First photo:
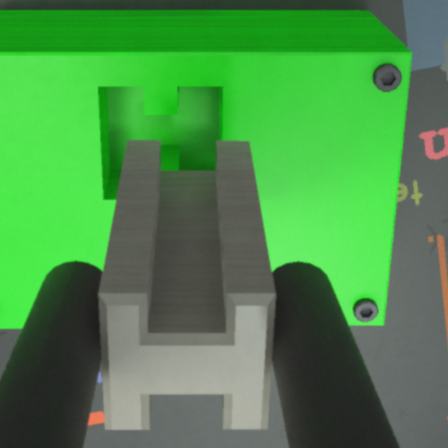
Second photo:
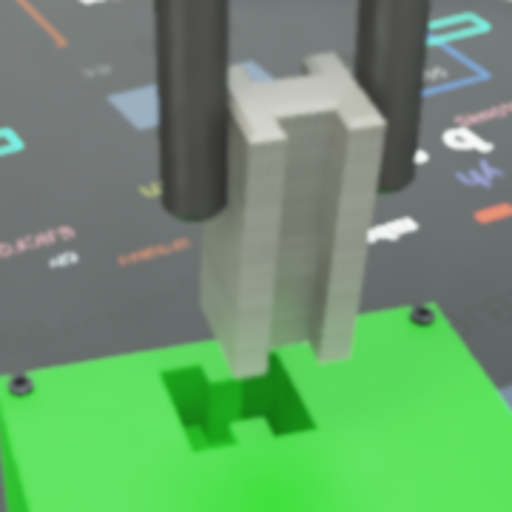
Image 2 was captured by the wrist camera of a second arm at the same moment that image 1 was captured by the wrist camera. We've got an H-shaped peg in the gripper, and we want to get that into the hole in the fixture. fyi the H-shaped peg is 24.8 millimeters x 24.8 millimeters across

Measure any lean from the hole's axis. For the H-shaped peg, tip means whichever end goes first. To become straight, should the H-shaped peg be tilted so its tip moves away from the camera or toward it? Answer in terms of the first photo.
It should be tilted so its tip moves away from the camera.
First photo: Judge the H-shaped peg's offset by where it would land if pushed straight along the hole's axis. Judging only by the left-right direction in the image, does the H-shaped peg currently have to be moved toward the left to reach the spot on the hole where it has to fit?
Yes
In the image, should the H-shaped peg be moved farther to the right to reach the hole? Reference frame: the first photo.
No
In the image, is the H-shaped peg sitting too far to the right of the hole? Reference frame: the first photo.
Yes
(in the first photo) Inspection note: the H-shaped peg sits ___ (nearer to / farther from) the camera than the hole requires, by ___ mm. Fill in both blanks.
Farther from, 2.9 mm
